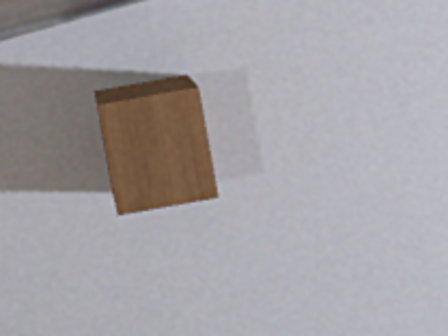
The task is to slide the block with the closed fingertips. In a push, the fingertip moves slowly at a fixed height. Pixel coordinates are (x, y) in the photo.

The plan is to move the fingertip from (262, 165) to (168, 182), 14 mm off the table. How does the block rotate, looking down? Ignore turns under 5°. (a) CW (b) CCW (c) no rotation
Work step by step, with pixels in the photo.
In the photo, it goes mostly left.
The center of mass is at (153, 142). Projected to the push's height, it's at (152, 138).
The push's line passes below the center of mass.
Pushing left, below the center of mass, turns it clockwise.
Answer: a
